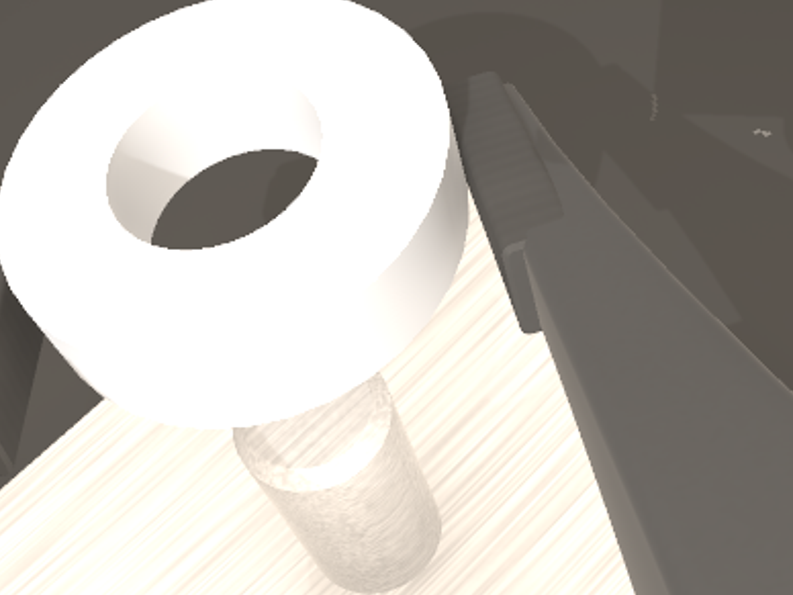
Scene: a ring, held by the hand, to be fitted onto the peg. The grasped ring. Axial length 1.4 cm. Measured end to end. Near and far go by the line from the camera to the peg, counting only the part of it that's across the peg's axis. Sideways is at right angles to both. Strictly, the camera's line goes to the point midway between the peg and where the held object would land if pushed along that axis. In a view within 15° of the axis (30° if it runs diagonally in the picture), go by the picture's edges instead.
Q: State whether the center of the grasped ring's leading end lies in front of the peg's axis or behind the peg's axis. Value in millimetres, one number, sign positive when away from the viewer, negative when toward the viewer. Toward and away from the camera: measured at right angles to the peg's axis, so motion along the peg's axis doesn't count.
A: 15.6
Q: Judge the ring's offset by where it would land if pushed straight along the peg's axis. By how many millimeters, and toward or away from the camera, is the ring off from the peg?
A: 15.6 mm away from the camera.
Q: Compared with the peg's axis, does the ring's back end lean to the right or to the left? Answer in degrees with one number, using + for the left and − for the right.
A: 0
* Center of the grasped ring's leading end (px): (248, 230)
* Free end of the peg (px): (306, 409)
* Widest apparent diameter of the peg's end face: 132 px
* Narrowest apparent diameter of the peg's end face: 111 px
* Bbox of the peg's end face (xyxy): [243, 352, 370, 468]
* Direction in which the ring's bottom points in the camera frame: [0.28, 0.63, 0.72]
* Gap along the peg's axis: 14.8 mm
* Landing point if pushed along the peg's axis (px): (283, 300)
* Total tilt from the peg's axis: 0°
